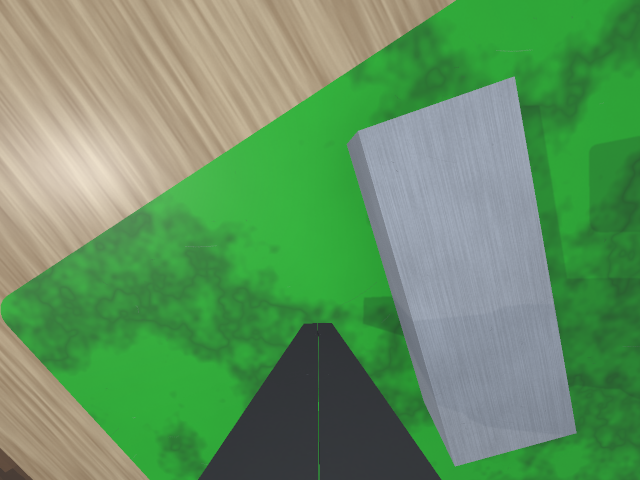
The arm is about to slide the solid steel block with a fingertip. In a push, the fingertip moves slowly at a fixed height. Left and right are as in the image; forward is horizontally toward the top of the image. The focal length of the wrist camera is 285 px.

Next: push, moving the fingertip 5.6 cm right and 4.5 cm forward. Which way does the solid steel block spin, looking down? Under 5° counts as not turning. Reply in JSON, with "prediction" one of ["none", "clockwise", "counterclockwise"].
{"prediction": "clockwise"}

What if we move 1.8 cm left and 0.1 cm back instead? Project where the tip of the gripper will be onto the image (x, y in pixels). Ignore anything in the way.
(277, 339)

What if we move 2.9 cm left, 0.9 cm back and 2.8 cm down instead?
(263, 324)
